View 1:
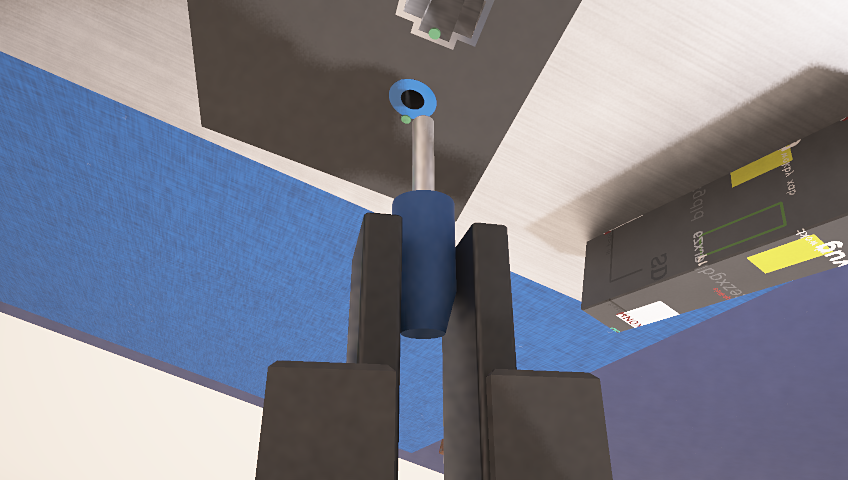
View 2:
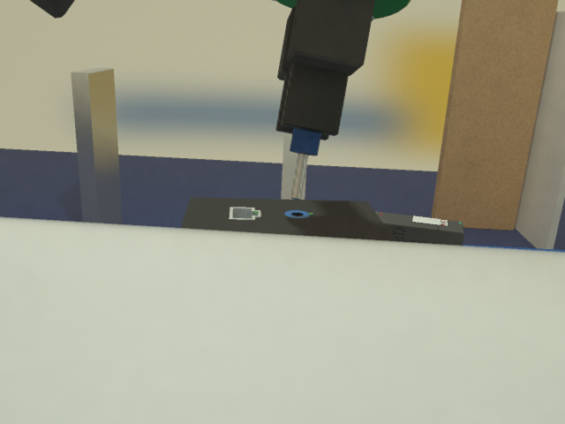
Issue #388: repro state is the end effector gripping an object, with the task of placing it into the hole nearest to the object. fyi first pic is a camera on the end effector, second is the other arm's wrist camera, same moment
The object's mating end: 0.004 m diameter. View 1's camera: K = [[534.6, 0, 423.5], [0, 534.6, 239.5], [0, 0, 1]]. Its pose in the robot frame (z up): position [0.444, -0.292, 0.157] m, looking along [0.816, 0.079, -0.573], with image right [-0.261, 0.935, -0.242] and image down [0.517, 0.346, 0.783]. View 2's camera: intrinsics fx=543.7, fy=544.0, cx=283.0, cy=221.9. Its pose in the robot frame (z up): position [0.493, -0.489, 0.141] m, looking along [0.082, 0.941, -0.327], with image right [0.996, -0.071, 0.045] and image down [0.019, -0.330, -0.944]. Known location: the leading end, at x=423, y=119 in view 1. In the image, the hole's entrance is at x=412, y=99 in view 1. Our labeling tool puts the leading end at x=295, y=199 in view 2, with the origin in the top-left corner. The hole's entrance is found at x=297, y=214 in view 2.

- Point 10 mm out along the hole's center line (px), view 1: x=398, y=134
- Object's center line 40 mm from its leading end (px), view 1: x=423, y=328
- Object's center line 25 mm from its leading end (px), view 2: x=306, y=134
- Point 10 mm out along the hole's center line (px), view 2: x=298, y=188
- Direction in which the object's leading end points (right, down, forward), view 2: [-0.17, 0.98, 0.03]
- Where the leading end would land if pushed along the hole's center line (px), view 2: x=294, y=211
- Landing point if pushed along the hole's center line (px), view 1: x=429, y=103

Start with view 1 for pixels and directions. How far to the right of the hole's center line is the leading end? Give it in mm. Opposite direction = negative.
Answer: 3.3

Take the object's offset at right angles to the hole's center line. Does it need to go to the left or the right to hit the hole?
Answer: left

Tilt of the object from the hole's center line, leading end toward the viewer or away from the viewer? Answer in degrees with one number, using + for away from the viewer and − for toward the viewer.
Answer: -9

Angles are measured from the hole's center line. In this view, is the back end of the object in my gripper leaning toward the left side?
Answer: No
